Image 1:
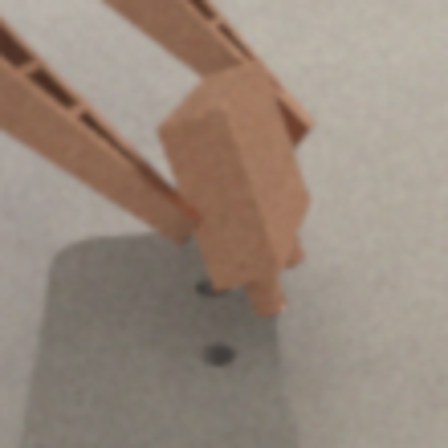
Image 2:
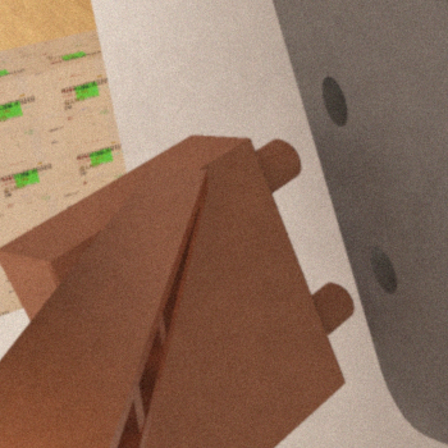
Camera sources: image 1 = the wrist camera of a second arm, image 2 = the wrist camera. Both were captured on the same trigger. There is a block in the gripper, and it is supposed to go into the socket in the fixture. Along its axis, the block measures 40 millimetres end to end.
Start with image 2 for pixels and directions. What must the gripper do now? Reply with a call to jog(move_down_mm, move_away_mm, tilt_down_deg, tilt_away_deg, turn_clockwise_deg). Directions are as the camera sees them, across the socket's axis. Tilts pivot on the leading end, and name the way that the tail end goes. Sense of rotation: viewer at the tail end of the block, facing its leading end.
jog(-3.6, -13.9, -14, 13, -11)
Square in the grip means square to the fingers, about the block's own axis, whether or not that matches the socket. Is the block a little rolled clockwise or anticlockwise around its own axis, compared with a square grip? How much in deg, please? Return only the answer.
Anticlockwise, 21°
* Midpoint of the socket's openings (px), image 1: [215, 319]
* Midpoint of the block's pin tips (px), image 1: [282, 286]
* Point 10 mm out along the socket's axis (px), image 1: [211, 274]
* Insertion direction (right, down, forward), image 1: [0.08, 0.88, 0.47]
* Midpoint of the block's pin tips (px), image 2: [315, 229]
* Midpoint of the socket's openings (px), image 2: [359, 186]
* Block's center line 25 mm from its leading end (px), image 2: [184, 325]
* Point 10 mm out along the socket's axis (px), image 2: [293, 209]
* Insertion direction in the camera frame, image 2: [0.81, -0.29, 0.50]
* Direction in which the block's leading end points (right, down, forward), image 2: [0.58, -0.47, 0.67]
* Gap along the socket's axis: 2.8 mm
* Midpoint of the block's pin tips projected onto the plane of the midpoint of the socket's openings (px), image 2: [332, 223]
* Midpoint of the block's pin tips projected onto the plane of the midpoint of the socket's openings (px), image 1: [283, 299]
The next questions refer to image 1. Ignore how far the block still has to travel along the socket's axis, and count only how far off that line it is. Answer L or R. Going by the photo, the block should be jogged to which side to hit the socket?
L
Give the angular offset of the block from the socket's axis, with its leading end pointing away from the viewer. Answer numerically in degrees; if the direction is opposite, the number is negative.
-12
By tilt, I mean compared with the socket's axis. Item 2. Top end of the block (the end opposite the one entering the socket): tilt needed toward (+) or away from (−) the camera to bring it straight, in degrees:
12°
